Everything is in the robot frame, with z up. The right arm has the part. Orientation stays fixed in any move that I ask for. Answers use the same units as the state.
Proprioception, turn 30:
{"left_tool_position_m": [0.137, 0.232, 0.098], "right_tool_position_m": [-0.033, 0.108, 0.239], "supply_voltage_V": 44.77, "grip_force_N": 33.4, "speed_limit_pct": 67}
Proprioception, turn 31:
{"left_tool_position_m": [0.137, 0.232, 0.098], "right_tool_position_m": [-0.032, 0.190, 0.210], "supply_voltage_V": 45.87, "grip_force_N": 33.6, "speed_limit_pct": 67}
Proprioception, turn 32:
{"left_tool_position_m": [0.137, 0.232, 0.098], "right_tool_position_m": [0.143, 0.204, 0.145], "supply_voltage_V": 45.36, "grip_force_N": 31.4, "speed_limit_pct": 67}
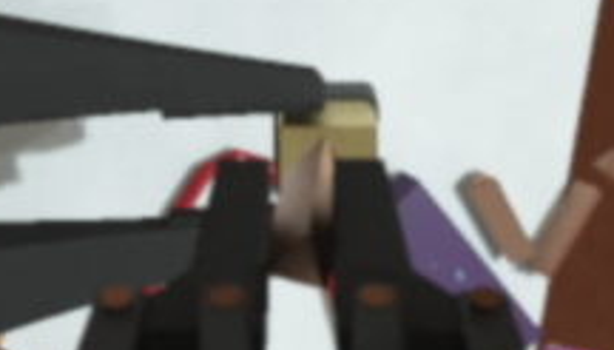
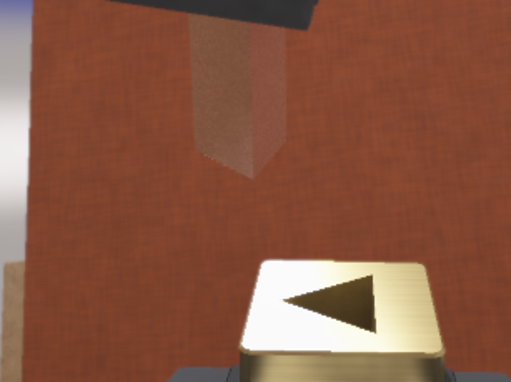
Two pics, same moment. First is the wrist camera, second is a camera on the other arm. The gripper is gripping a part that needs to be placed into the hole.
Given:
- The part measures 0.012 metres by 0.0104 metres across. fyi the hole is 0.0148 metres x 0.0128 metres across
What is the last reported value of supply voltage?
45.36 V
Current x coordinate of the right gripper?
0.143 m
